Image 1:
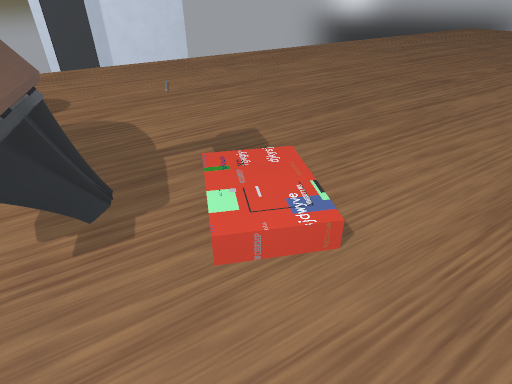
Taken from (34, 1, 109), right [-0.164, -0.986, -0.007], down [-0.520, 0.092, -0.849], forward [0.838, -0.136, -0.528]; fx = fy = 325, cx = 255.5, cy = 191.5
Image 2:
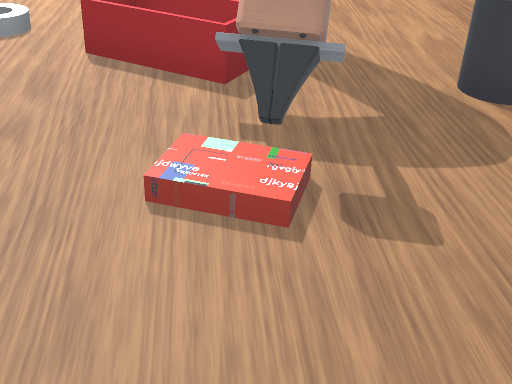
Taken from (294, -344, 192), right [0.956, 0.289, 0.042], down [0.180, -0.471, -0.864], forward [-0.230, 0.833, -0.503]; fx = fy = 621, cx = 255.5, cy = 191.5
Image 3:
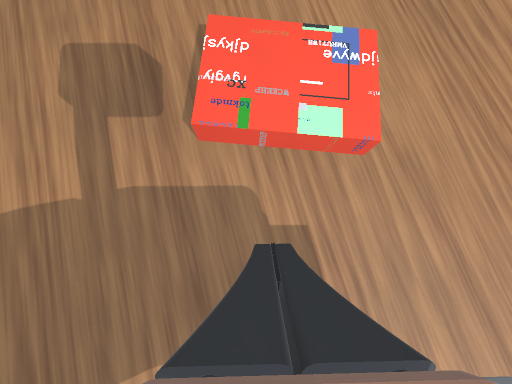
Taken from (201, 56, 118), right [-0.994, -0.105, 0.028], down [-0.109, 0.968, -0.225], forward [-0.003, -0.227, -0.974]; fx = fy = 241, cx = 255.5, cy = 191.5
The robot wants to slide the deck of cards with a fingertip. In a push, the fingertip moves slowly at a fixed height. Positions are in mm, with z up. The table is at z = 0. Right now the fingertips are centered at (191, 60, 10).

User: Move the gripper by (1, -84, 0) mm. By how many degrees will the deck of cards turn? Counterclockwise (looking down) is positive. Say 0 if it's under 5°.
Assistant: 0

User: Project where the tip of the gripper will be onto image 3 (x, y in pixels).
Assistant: (285, 89)

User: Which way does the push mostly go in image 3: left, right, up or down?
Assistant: up

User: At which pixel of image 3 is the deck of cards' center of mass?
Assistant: (287, 85)
